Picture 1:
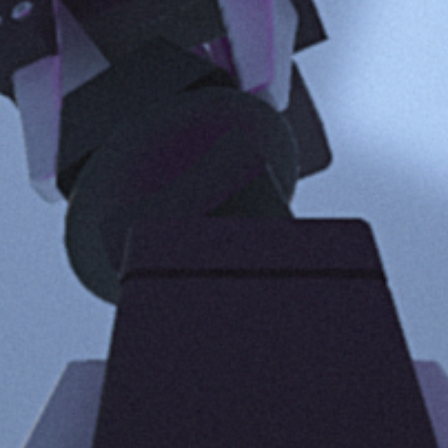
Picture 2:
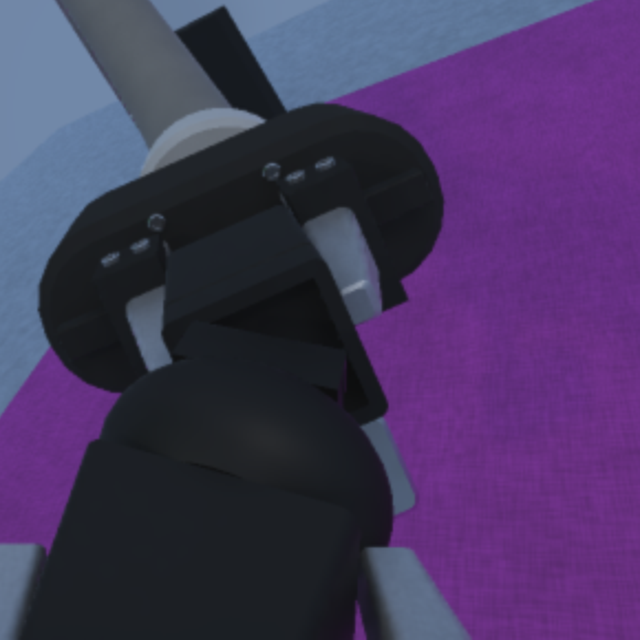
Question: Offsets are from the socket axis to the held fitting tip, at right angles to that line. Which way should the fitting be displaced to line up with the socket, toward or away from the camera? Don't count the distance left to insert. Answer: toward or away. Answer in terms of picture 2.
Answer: toward
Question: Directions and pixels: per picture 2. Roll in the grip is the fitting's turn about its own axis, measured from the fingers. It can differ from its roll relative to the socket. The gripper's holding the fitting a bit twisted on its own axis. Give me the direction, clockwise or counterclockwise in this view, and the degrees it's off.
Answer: Counterclockwise, 3°
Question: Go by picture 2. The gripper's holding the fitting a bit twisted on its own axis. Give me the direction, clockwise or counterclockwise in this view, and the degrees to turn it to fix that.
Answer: Clockwise, 3°
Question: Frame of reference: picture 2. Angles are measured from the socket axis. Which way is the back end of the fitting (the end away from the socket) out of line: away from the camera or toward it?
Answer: Away from the camera
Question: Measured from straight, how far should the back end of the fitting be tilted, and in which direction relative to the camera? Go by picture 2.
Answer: 4°, toward the camera
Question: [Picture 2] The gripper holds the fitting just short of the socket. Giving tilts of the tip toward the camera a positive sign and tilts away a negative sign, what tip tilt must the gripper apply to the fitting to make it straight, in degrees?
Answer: -4°
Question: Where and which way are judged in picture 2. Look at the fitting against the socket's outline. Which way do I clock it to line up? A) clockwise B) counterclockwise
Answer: B
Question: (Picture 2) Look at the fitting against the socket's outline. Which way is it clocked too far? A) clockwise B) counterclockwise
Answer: A
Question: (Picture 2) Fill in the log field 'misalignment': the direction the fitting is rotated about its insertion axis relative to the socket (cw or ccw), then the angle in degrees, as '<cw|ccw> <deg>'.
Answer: cw 25
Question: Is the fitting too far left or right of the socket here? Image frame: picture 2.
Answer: left
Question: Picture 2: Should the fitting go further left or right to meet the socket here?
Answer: right
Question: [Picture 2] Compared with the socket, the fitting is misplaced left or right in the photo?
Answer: Left
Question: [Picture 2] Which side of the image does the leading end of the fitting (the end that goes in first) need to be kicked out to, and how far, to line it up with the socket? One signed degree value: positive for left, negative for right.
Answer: 24°
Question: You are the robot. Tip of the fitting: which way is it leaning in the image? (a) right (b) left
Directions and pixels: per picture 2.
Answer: a
